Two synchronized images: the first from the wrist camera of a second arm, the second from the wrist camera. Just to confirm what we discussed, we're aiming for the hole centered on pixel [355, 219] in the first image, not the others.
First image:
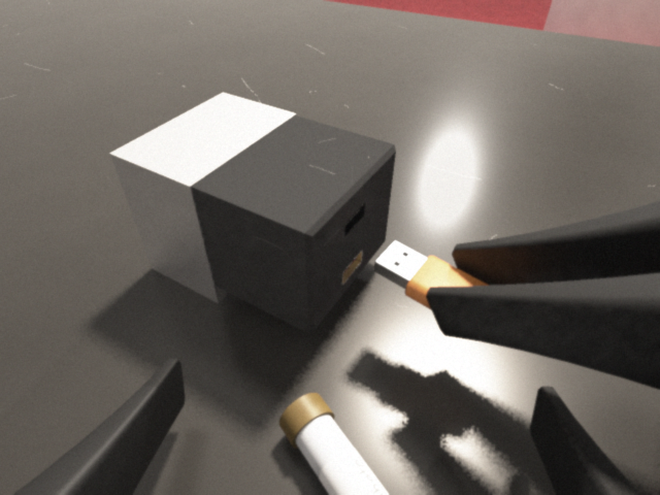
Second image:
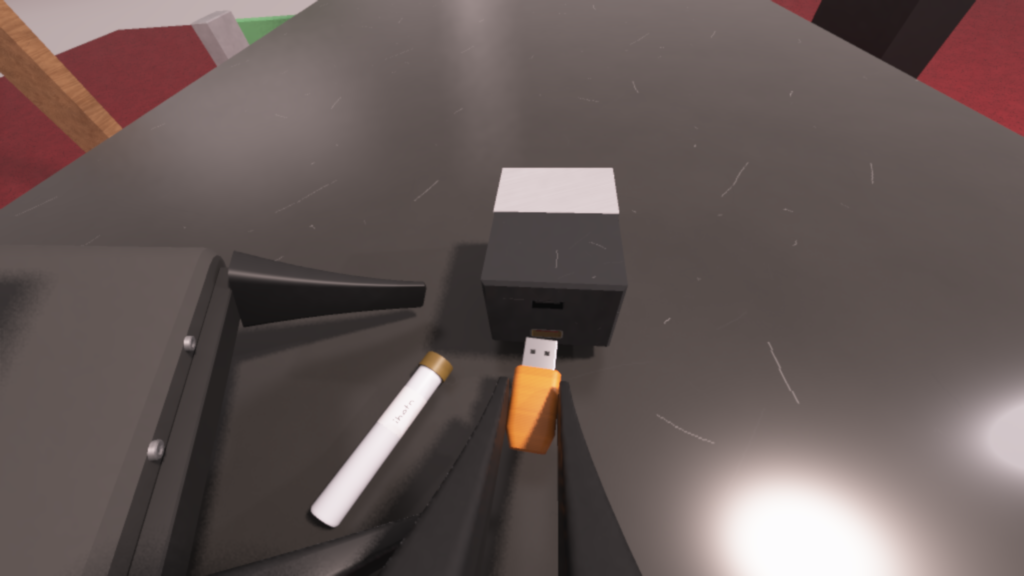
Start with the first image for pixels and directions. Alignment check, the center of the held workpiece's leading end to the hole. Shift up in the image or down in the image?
up
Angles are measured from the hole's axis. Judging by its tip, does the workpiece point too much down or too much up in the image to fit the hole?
up
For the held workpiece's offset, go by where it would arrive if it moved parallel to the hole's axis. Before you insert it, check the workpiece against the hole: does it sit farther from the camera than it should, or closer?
Farther
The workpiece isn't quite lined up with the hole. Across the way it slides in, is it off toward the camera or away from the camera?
away
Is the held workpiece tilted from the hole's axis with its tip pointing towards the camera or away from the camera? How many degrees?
towards, 1°
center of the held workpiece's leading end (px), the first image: (383, 255)
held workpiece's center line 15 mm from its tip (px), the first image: (426, 279)
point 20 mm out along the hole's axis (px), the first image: (414, 241)
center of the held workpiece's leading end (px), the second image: (541, 341)
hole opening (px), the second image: (547, 304)
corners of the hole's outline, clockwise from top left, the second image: (531, 300), (563, 301), (563, 309), (532, 307)
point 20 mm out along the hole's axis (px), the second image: (545, 350)
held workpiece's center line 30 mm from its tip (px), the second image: (531, 421)
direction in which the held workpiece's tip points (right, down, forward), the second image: [0.16, -0.83, 0.54]
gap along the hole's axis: 11.6 mm
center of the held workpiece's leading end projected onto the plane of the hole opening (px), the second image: (543, 316)
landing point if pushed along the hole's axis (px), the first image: (351, 242)
